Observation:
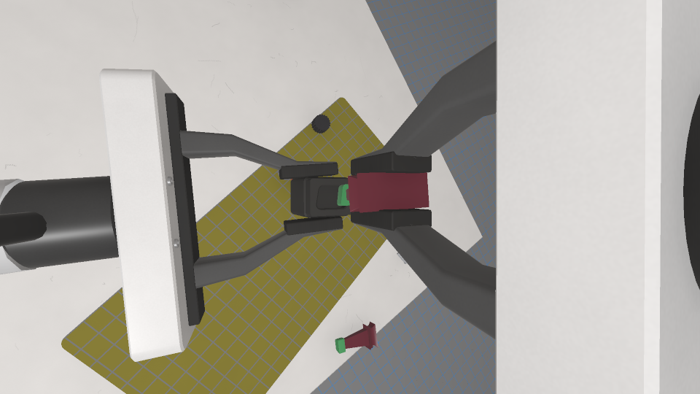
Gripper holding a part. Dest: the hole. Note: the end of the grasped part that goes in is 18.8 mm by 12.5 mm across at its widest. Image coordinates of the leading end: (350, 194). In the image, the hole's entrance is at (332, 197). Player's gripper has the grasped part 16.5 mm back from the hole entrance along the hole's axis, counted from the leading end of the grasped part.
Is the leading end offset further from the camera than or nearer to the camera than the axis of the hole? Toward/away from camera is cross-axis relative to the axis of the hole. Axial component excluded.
further

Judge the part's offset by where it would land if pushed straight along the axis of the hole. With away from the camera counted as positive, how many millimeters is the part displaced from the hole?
5.2 mm

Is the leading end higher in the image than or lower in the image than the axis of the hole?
higher

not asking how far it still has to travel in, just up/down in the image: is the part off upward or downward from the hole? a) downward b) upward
b

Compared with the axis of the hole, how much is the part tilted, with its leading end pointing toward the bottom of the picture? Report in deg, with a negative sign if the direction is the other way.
2

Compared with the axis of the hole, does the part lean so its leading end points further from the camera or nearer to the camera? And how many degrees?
8 deg further

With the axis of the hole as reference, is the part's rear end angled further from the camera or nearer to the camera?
nearer

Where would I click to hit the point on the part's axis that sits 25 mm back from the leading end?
(365, 193)

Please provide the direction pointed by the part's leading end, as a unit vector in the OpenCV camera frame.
[-0.32, 0.03, 0.95]

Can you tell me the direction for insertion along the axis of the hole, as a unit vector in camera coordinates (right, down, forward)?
[-0.45, -0.01, 0.89]

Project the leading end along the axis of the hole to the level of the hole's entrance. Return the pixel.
(339, 194)

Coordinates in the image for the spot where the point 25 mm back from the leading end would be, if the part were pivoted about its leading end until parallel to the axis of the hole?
(371, 195)
